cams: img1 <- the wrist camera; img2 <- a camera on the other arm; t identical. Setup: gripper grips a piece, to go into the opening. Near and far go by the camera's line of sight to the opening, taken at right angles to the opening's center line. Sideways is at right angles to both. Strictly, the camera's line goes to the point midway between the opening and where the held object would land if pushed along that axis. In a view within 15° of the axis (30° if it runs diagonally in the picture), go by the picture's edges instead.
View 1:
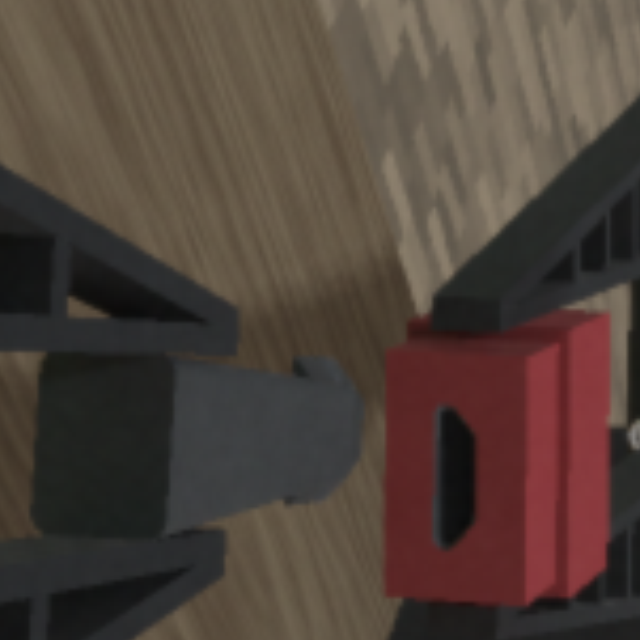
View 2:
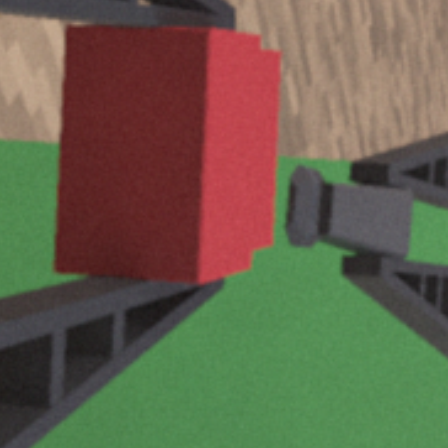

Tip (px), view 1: [355, 428]
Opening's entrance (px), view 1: [455, 478]
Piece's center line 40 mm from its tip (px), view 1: [141, 442]
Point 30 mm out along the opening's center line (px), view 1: [334, 547]
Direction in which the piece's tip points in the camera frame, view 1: [0.16, 0.05, 0.99]
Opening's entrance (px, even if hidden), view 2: [223, 145]
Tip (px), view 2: [291, 203]
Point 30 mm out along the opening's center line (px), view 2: [308, 138]
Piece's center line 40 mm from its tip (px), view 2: [375, 221]
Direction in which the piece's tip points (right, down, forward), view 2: [-0.18, -0.18, -0.97]
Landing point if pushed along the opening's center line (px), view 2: [218, 217]
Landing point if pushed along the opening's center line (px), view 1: [453, 384]

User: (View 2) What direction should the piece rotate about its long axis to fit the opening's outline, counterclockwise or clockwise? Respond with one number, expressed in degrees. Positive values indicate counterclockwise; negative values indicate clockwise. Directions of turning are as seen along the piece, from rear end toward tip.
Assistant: 0

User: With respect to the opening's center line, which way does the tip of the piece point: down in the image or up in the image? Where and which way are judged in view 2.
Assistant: Up

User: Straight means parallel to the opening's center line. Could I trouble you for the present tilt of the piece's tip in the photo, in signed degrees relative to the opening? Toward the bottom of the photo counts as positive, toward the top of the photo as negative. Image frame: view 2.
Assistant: -8°

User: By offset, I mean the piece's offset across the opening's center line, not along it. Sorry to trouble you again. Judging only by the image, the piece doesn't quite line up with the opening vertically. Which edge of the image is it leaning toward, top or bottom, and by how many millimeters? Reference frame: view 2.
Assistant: Bottom, 8.7 mm

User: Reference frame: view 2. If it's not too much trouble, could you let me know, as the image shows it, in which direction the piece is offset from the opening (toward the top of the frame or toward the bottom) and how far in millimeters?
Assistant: Toward the bottom of the frame, 8.7 mm

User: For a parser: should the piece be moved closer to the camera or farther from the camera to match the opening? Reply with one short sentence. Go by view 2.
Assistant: It should be moved closer to the camera.

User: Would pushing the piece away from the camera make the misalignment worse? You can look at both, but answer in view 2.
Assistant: Yes

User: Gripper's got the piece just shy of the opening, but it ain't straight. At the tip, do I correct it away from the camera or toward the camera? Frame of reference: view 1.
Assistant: Toward

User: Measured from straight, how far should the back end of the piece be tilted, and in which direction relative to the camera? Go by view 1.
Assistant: 4°, away from the camera
